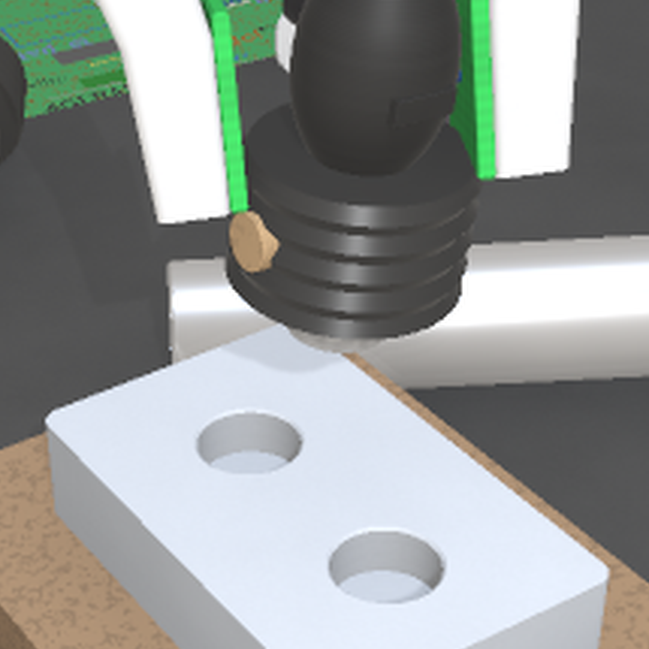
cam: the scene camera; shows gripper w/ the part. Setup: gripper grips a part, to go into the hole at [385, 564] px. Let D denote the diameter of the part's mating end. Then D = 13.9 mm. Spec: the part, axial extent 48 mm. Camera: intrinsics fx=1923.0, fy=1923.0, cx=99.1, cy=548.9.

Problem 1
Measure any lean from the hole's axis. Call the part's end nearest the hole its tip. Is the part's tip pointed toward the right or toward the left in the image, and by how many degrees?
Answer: Toward the left, 6°
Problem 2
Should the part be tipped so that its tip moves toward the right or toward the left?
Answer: Its tip should move toward the right.
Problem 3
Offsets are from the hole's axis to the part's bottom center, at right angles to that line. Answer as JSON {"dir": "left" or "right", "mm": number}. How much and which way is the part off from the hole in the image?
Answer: {"dir": "left", "mm": 8}
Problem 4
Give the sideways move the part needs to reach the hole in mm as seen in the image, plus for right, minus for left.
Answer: +8 mm
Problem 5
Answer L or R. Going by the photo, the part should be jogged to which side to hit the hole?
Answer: R
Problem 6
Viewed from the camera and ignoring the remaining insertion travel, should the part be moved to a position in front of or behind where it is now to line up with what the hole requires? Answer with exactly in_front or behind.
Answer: in_front
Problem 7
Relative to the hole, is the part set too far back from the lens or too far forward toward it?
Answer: Too far back from the lens, 12 mm.
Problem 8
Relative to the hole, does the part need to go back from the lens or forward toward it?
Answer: Forward toward the lens, 12 mm.
